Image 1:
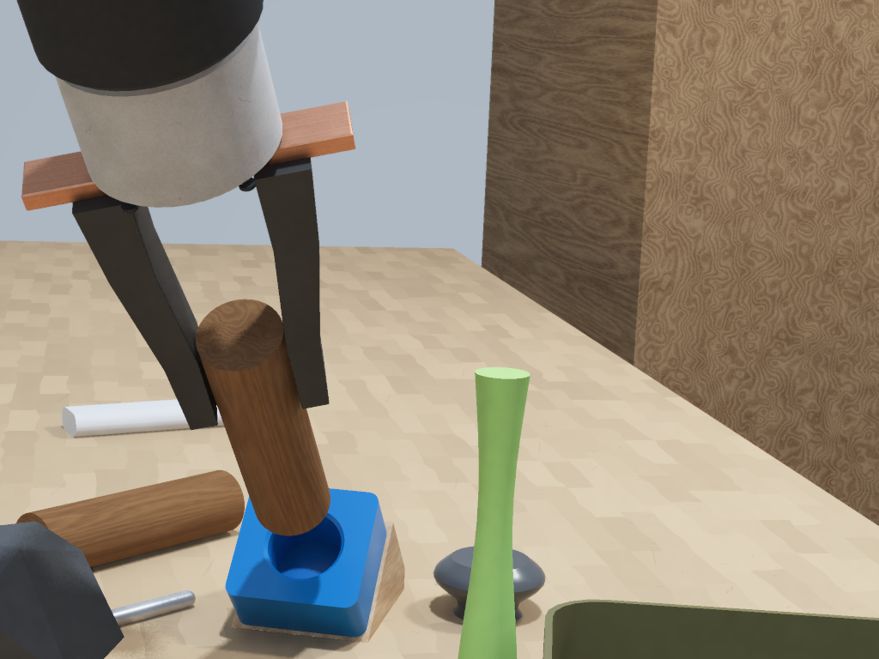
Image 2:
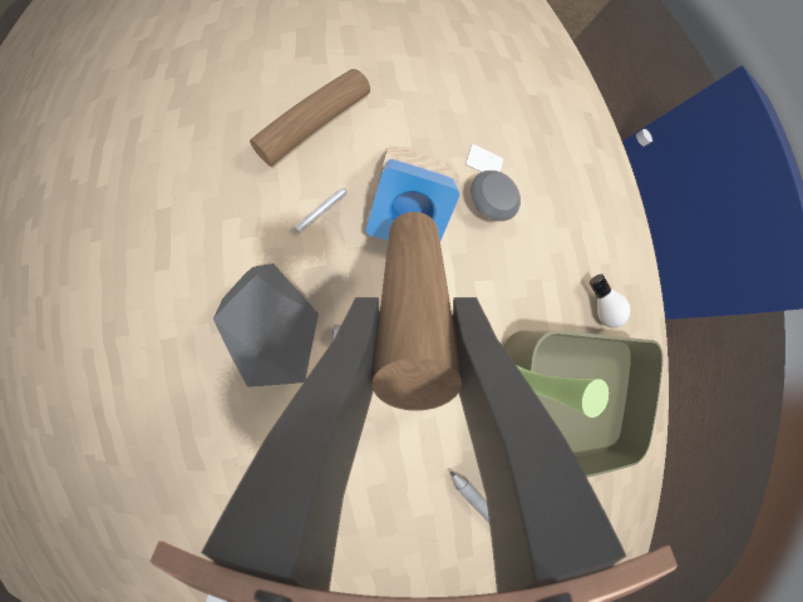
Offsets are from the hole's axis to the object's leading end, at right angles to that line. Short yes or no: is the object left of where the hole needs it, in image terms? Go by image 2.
No
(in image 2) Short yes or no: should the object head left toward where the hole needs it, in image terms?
Yes
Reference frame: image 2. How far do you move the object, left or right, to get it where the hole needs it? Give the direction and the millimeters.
1.1 mm left
